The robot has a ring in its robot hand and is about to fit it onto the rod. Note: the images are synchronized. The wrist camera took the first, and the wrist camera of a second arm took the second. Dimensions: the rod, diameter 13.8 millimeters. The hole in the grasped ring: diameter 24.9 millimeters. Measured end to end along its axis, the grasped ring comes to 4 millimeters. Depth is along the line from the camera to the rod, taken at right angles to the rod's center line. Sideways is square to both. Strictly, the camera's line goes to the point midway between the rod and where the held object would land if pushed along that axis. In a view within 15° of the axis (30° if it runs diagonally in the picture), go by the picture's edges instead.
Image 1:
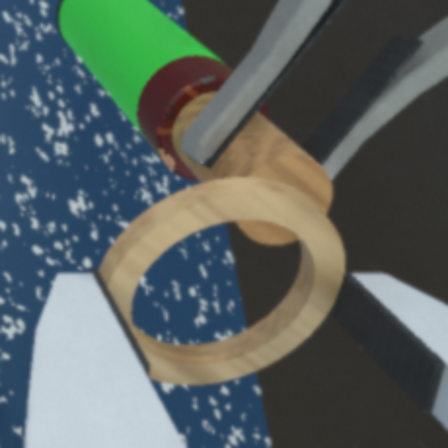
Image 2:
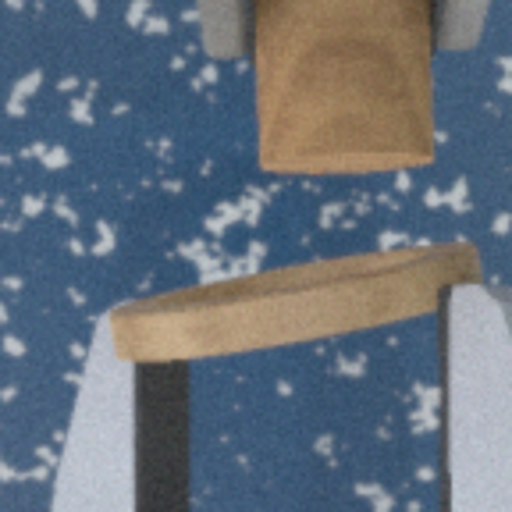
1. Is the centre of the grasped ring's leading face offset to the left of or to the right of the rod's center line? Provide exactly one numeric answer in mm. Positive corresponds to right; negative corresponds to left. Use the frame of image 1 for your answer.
-14.0
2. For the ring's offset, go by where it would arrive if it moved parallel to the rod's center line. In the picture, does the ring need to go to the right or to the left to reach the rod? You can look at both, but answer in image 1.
It needs to go to the right.
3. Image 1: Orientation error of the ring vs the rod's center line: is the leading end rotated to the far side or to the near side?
near side
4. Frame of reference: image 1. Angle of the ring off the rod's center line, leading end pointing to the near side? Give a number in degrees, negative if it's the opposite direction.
+9
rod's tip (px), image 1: (283, 201)
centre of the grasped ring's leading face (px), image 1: (211, 277)
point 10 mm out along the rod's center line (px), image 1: (314, 232)
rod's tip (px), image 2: (347, 163)
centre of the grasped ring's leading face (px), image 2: (291, 276)
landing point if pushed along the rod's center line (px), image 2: (287, 182)
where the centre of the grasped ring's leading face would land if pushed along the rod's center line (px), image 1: (191, 249)
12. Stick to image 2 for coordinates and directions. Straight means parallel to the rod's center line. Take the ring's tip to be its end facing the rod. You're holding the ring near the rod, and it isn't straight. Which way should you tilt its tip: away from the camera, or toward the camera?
away
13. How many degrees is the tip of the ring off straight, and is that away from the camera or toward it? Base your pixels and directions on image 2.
6°, toward the camera
